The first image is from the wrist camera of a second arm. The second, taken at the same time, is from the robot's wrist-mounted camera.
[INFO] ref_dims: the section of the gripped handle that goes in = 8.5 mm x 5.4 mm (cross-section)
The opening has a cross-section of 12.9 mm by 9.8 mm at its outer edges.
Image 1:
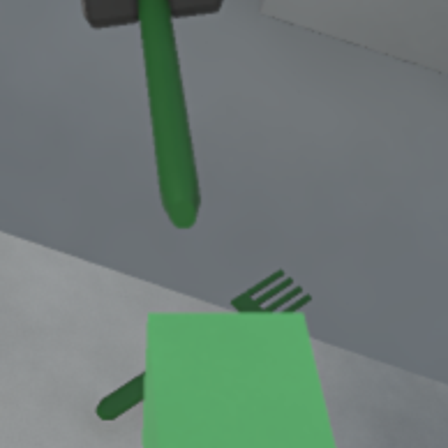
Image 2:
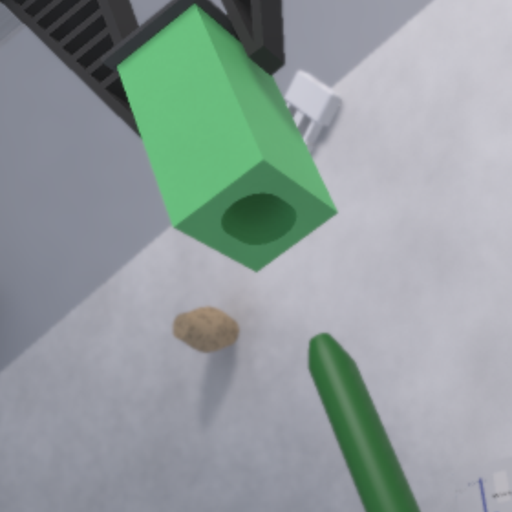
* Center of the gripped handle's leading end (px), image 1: (183, 215)
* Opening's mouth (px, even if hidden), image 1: (220, 378)
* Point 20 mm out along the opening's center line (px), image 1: (200, 243)
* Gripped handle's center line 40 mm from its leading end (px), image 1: (157, 29)
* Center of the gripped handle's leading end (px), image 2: (322, 342)
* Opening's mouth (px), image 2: (259, 219)
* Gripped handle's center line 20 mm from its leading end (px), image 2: (375, 468)
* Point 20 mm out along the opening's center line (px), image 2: (303, 324)
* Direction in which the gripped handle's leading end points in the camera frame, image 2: [-0.41, -0.72, 0.56]
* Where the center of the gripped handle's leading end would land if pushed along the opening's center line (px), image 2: (267, 212)
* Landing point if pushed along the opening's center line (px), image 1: (204, 376)

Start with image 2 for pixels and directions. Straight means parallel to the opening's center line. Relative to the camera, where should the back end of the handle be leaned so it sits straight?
Away from the camera

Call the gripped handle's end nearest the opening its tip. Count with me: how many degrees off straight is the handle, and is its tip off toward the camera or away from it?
2 degrees, away from the camera.

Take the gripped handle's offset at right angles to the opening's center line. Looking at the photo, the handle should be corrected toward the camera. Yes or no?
No

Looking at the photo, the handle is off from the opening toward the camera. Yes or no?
Yes

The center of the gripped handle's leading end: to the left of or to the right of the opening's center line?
Right

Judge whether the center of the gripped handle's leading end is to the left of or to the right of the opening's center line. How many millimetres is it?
Right, 1.5 mm
